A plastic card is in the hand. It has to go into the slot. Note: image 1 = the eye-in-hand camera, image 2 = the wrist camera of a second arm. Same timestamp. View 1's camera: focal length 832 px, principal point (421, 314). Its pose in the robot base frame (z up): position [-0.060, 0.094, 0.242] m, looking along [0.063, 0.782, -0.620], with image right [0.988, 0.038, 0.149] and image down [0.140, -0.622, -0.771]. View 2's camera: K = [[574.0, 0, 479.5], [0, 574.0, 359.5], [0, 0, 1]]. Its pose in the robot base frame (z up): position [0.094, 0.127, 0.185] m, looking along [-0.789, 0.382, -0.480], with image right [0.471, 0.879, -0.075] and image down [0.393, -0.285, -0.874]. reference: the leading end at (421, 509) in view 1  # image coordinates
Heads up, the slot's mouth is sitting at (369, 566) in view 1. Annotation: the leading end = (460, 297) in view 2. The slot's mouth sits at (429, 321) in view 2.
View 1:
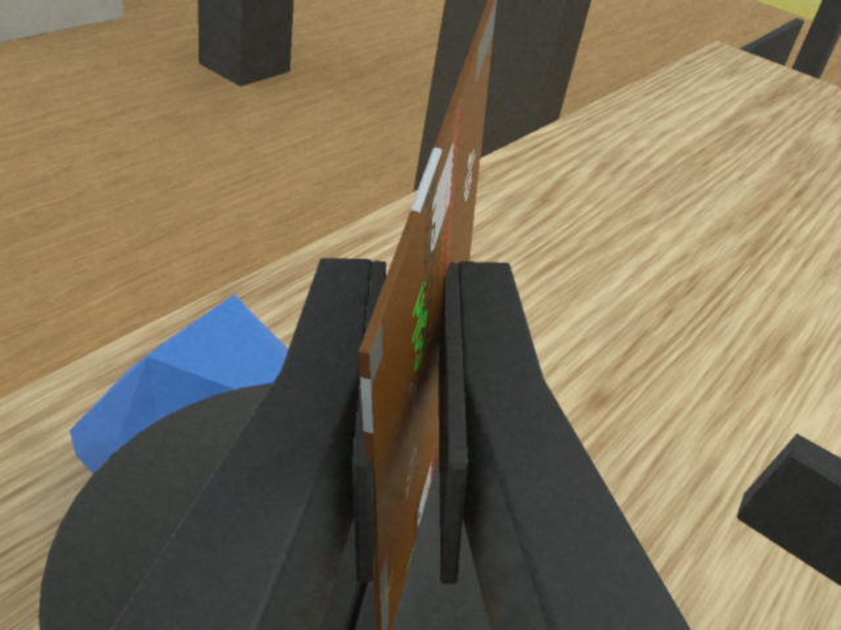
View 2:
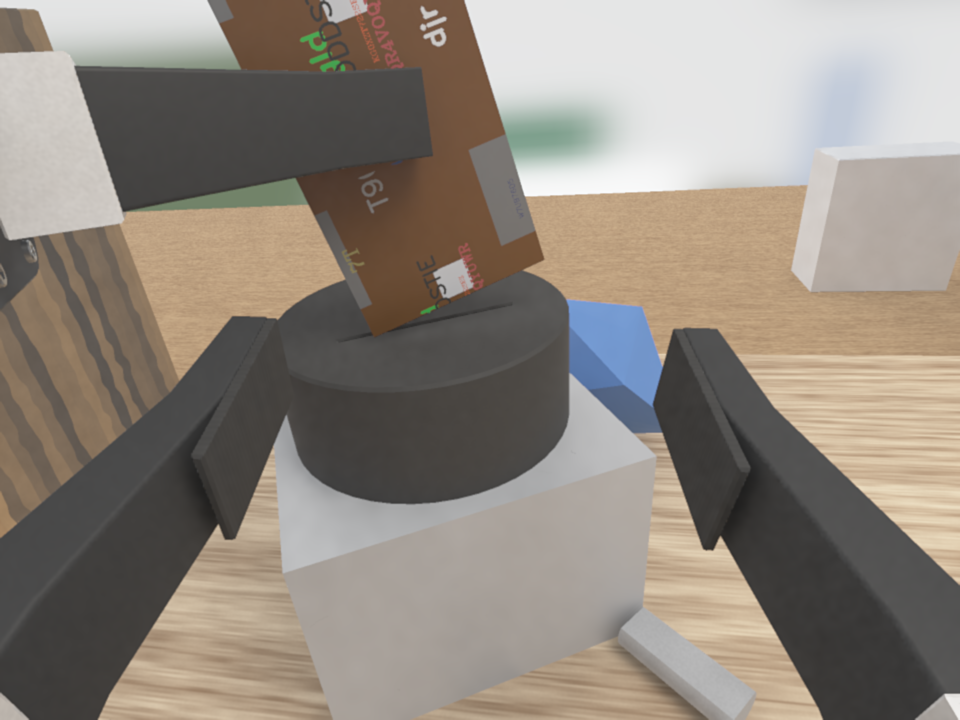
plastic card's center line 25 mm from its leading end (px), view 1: (425, 440)
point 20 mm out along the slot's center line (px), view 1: (382, 495)
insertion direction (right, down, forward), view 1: [-0.15, 0.77, 0.62]
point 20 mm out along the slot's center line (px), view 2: (420, 257)
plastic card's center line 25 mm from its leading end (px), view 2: (428, 216)
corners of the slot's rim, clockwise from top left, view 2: (341, 339), (508, 303), (510, 304), (342, 340)
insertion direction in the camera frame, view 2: [0.07, 0.87, 0.48]
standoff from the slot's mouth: 8.3 mm
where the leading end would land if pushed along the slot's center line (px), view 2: (463, 323)
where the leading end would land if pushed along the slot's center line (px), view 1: (414, 536)
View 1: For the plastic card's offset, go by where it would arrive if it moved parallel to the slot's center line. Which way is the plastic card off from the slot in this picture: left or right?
right
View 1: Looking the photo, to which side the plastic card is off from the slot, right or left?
Right
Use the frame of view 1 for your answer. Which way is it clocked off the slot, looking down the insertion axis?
Clockwise
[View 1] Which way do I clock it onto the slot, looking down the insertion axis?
Counterclockwise
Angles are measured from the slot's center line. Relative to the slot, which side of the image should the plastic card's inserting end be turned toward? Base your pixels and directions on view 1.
Left
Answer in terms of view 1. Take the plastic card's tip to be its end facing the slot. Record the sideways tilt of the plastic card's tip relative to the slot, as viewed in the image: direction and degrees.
Right, 5°
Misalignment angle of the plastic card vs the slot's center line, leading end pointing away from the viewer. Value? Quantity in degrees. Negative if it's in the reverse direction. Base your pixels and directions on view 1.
14
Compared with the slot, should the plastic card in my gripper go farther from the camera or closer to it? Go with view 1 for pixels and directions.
It should go closer to the camera.
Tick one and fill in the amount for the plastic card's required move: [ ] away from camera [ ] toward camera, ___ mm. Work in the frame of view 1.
Toward camera, 8.4 mm
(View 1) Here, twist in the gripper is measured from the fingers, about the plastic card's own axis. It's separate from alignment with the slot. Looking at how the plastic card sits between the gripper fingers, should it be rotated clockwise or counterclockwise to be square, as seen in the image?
Counterclockwise
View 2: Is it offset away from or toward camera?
Toward
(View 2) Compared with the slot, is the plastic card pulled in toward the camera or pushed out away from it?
Pulled in
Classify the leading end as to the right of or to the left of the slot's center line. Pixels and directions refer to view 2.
right
